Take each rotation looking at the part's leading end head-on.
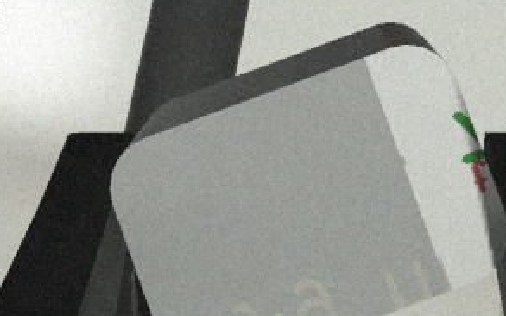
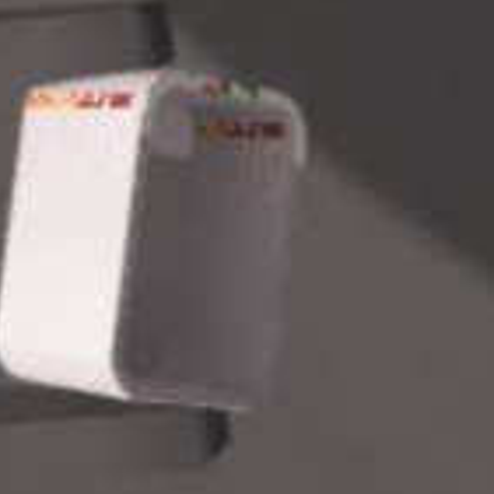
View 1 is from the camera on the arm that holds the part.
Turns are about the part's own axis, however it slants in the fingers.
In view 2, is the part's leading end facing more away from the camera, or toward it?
Toward

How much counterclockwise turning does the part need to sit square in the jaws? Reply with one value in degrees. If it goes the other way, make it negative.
20
